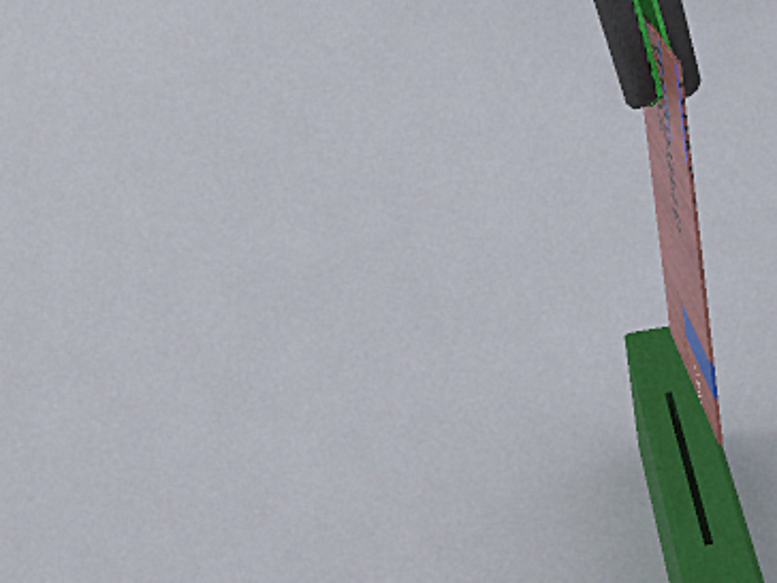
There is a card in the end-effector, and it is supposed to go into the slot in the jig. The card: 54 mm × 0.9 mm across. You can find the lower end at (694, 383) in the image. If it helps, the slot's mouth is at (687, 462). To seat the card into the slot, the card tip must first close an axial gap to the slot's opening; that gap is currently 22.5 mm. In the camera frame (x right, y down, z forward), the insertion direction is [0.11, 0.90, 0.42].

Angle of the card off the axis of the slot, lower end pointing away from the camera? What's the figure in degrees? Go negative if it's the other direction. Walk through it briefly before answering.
Lower end at (694, 383)
50 mm back along its center line: (671, 183)
If it were straight, that would be at (674, 196)
The difference has a component of 15.0 px farther from the camera
At about 2.29 px/mm, that's 15.0 / 2.29 = 6.6 mm
Its rear end leans asin(6.6 / 50) = 8° that way, so its lower end points closer to the camera
Final answer: -8

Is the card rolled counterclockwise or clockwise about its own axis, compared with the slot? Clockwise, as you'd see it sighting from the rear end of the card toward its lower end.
Counterclockwise

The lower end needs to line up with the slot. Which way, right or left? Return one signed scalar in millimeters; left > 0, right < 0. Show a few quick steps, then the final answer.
Lower end at (694, 383), slot at (687, 462)
Gap along the axis ≈ 22.5 mm
Pushed straight in, it lands at (702, 460)
Its miss has a component of 15.8 px right
Scale that way ≈ 4.21 px/mm
Offset = 15.8 / 4.21 = 3.8 mm
Final answer: 3.8

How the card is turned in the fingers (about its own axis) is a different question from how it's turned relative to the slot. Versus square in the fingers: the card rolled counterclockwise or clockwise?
Clockwise

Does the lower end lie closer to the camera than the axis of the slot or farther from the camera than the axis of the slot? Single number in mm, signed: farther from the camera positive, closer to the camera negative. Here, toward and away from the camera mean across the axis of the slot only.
0.3

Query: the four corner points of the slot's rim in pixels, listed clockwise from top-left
(664, 393), (672, 392), (713, 542), (704, 544)

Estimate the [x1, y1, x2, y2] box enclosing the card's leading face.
[671, 333, 721, 442]

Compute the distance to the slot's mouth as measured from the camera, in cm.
35.7 cm

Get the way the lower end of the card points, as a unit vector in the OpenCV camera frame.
[0.12, 0.95, 0.30]

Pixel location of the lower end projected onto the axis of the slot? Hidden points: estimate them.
(678, 386)
